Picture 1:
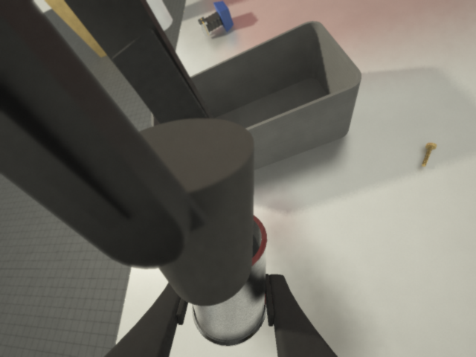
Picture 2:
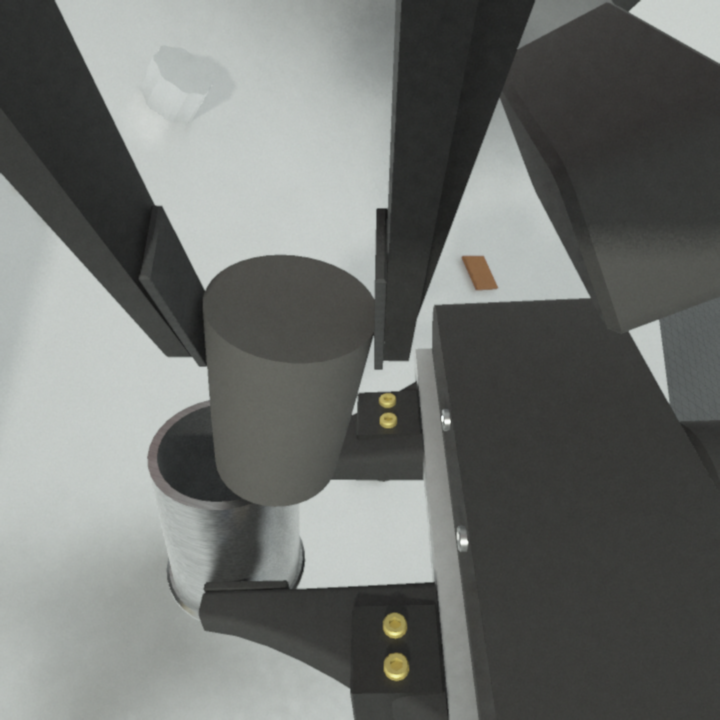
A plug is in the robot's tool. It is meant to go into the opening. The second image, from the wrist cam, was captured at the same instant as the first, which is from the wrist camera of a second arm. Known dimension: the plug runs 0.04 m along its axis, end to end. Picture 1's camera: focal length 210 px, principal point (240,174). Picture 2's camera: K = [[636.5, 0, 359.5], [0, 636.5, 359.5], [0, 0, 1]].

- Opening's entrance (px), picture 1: (222,236)
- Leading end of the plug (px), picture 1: (211,261)
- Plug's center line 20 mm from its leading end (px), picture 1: (198,216)
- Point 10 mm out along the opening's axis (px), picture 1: (220,214)
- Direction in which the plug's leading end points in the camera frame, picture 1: [0.07, 0.80, 0.59]
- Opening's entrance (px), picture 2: (224,448)
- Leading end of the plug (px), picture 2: (276,455)
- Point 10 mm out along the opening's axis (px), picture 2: (220,414)
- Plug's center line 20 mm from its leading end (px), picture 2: (283,387)
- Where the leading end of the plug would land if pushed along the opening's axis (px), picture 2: (277,460)
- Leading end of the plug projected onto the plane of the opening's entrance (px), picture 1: (211,264)
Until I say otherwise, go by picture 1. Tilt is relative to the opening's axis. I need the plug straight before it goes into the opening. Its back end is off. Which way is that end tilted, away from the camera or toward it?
Toward the camera.
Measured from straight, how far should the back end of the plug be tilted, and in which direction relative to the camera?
5°, away from the camera
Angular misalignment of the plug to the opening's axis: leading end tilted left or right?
Right
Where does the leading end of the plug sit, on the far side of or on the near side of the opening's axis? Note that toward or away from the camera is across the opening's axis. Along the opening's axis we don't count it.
Near side
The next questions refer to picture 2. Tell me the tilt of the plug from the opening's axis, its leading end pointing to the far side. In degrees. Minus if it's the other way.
3
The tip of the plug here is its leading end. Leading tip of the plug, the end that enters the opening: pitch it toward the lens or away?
Toward the lens
